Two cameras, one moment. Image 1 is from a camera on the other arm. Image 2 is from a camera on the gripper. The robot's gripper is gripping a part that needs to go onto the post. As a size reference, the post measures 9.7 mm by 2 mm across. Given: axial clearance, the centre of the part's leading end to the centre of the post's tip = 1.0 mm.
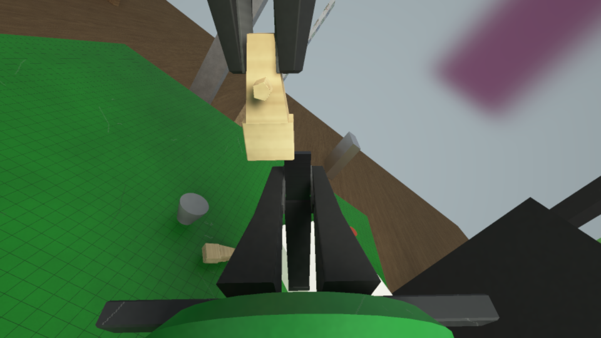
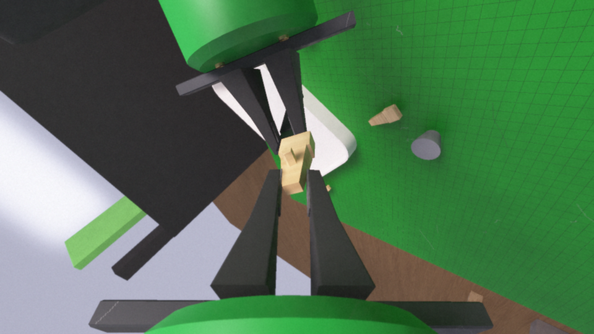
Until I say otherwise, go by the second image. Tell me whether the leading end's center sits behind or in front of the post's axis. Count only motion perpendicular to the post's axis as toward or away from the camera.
In front
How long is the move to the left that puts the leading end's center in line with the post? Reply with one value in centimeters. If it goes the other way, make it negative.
0.59
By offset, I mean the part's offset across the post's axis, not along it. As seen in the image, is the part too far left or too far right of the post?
Too far right
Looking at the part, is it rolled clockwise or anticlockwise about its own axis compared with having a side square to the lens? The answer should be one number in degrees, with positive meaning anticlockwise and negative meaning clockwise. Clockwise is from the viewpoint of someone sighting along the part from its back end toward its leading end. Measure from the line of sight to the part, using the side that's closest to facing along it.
26.5
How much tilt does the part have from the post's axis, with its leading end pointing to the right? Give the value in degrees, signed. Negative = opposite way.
-0.4
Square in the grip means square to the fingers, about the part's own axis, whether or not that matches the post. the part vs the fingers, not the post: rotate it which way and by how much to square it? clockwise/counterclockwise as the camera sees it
clockwise, 21.7°
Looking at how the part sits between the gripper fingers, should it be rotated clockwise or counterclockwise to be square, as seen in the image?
Clockwise
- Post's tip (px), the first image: x=297, y=152
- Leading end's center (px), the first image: x=271, y=155
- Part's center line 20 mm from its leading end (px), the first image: x=266, y=96
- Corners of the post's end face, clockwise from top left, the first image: x=284, y=151, x=310, y=151, x=311, y=153, x=283, y=154
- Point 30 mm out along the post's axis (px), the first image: x=296, y=61
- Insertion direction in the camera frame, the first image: [0.00, 0.84, 0.54]
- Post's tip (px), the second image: x=285, y=150
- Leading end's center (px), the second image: x=298, y=141
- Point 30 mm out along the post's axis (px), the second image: x=277, y=187
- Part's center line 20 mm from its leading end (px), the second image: x=295, y=164
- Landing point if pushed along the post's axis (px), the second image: x=298, y=140
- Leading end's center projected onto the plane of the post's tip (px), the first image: x=271, y=157
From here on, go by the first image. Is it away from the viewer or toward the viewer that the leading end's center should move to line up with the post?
Away
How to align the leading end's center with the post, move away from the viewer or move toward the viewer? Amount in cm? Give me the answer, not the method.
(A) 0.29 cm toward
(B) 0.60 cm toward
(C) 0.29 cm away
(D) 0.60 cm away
C
